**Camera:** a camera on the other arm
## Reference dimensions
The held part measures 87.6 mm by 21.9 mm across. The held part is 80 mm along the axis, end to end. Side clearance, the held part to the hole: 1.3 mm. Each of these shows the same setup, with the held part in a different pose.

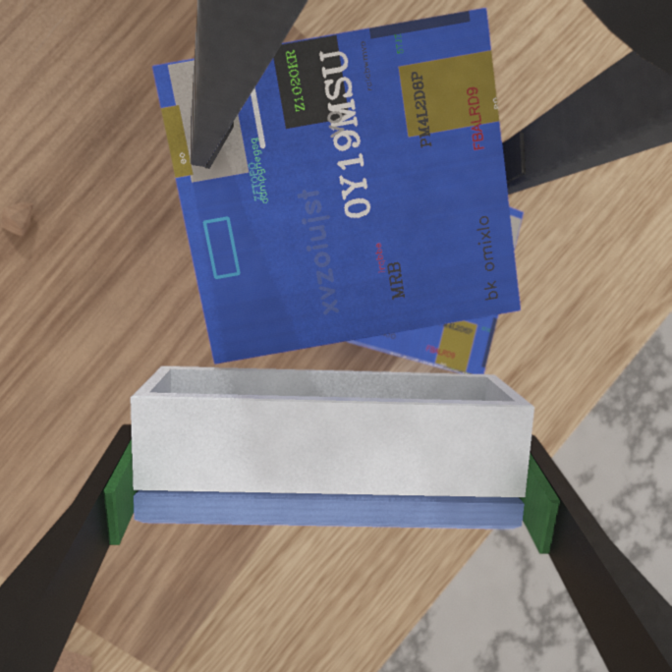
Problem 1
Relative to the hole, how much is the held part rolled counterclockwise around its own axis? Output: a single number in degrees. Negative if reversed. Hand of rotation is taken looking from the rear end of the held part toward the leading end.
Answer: 0
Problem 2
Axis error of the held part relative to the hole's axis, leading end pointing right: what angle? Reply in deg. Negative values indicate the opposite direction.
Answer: 12
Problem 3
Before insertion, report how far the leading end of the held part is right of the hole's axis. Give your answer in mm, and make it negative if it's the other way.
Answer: 8.4
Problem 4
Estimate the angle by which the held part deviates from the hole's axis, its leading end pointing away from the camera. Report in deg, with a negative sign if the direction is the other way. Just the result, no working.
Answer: 0

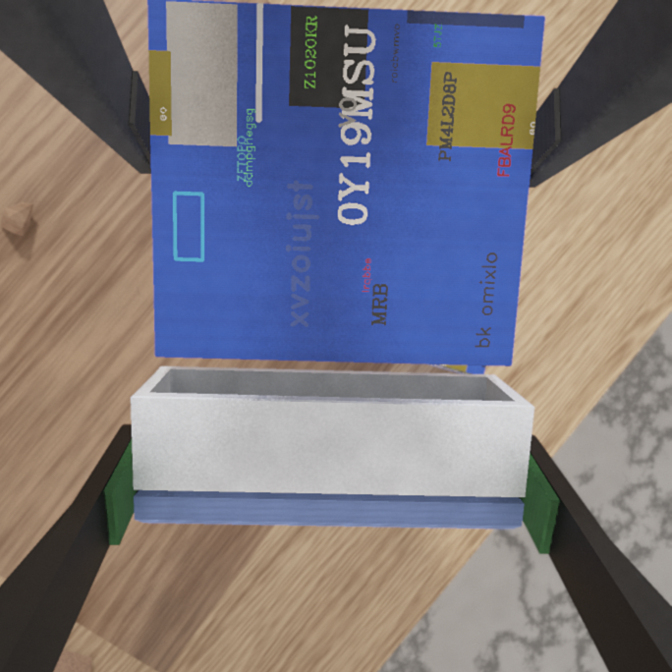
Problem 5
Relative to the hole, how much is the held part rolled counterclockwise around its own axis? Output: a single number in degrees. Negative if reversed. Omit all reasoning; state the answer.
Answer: 0
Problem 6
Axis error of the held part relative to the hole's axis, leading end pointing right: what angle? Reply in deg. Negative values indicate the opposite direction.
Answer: 0
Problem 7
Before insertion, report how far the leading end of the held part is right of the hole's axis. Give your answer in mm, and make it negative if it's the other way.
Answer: 0.0
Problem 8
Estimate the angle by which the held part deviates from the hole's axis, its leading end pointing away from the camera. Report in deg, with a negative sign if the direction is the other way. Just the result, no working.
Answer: 0

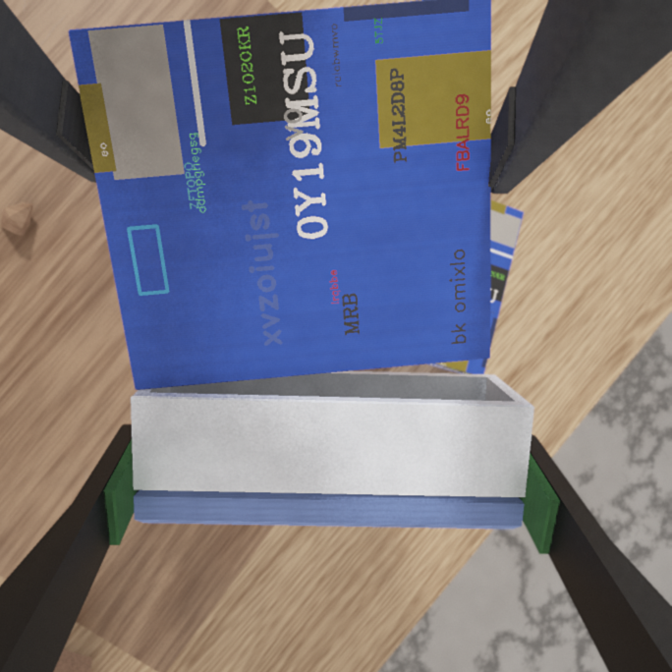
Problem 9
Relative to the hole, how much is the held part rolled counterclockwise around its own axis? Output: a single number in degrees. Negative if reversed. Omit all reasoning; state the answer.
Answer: 0
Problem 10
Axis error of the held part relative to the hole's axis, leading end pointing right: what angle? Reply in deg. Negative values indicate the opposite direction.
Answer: 6
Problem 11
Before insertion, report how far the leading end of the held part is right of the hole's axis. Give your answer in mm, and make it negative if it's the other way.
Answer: -5.4
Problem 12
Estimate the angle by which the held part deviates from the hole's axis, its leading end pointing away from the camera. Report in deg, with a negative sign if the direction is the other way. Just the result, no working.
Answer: 7

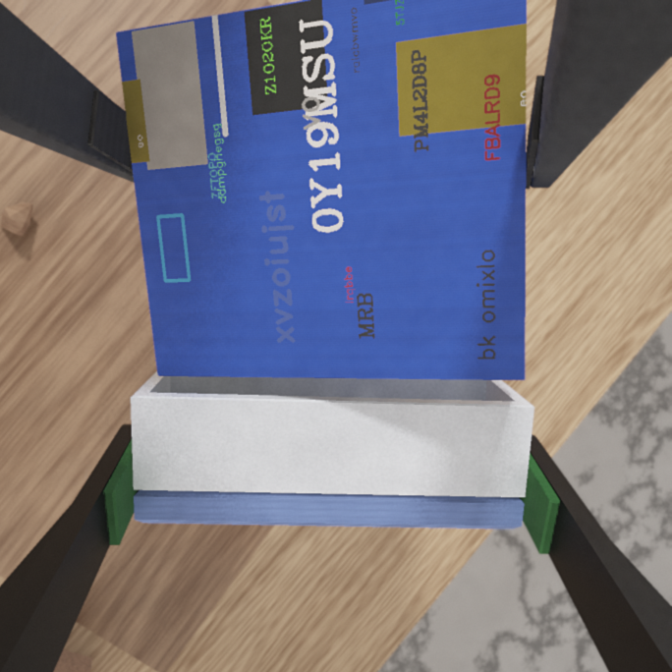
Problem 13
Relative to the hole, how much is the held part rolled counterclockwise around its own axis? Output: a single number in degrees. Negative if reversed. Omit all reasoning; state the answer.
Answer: -18
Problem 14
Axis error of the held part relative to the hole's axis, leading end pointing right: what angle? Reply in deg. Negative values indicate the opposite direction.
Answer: 6
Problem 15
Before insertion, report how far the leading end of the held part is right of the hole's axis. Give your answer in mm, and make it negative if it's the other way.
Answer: 1.3
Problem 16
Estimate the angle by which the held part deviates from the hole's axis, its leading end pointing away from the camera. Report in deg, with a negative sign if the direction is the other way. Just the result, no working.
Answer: 1

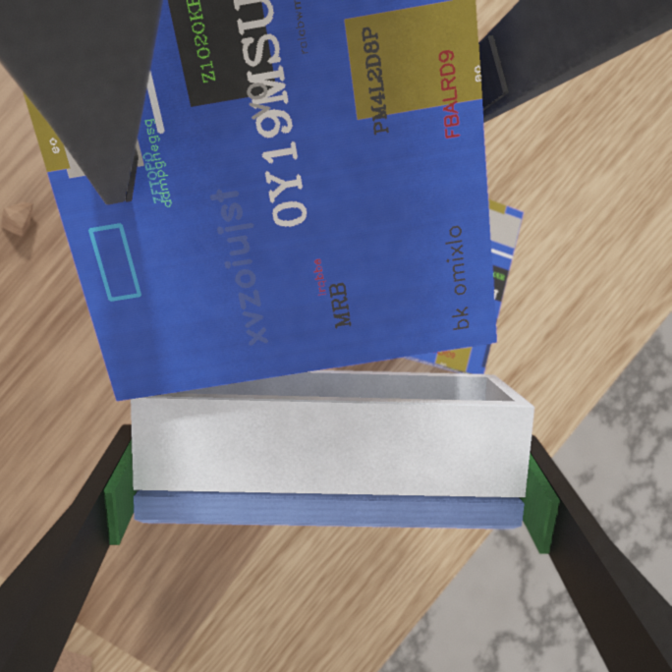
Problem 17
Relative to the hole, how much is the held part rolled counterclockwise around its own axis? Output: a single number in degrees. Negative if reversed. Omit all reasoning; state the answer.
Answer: -1
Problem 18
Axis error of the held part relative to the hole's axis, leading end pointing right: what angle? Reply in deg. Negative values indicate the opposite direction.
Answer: 11
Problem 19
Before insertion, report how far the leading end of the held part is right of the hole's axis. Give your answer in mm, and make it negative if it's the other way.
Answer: -7.0
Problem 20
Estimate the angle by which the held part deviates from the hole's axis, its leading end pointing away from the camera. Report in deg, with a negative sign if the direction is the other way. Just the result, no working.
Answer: 9

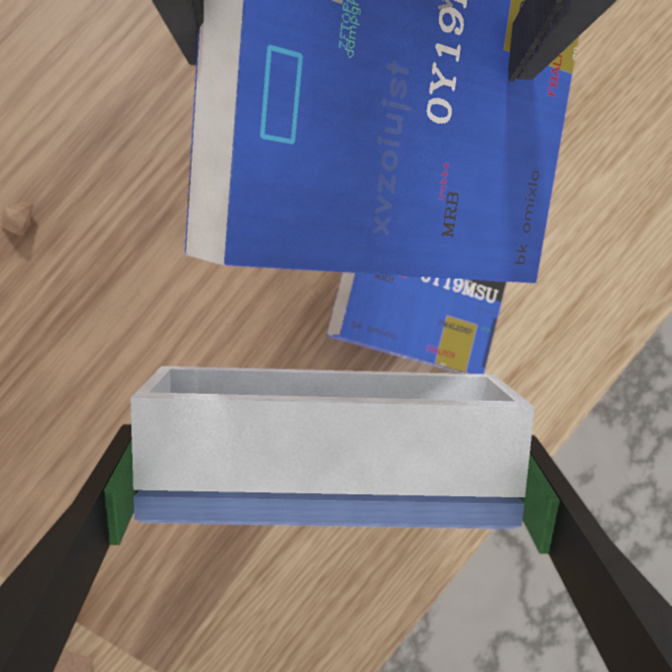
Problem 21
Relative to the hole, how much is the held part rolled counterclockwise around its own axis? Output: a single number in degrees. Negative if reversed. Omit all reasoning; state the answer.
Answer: 31
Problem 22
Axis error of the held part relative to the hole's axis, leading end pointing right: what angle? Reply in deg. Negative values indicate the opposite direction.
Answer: -4
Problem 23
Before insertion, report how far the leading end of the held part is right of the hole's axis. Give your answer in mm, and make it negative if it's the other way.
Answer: 10.3
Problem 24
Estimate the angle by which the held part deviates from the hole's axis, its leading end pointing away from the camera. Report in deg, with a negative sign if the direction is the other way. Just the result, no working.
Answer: 0

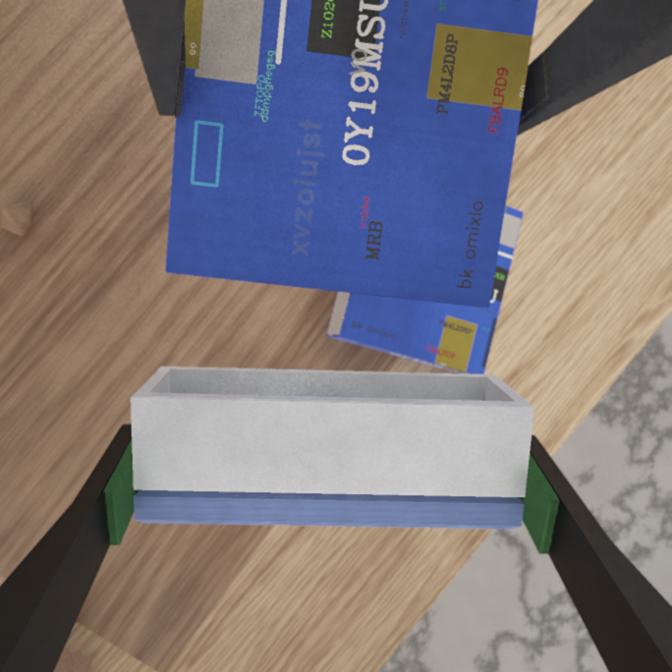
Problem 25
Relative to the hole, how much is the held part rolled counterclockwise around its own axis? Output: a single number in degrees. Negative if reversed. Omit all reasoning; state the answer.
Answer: 0
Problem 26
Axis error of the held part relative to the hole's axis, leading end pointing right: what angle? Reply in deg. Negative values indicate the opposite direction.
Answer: -5
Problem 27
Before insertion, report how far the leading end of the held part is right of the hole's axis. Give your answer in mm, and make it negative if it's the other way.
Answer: -2.1
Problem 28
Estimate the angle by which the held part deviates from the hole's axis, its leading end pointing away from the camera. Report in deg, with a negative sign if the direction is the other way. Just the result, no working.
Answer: -2

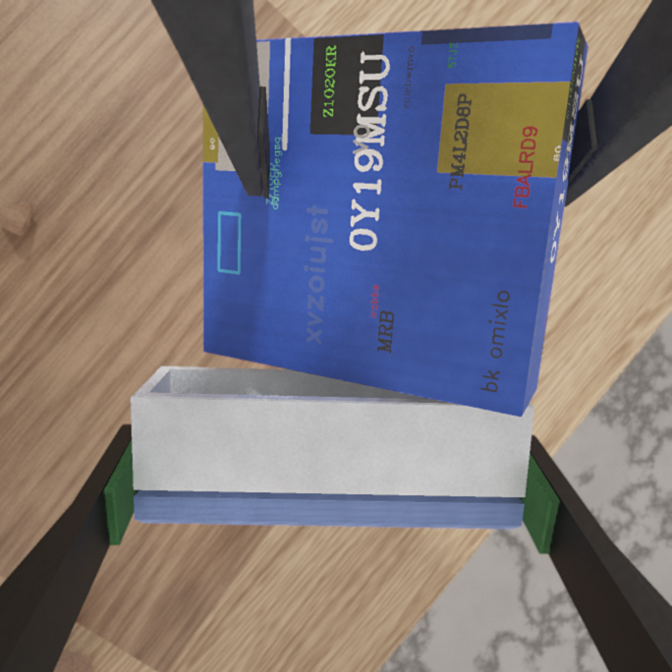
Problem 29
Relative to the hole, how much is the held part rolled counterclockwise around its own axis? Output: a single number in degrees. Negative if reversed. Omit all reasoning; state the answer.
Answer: -28
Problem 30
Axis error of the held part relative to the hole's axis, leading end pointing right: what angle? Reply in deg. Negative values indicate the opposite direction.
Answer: -1
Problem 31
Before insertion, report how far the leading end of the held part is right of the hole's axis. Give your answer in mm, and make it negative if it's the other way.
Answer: 7.5
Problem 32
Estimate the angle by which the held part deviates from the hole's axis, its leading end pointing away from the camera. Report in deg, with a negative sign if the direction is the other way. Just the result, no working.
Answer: 4
